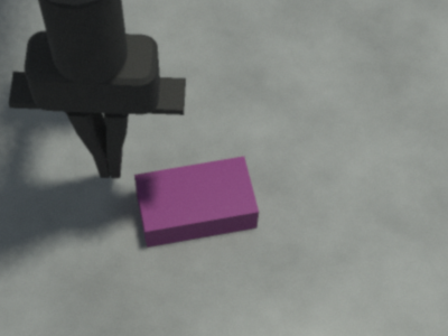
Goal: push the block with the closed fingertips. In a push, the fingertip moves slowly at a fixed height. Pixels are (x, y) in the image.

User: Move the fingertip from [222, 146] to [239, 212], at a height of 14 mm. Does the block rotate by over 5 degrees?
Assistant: Yes
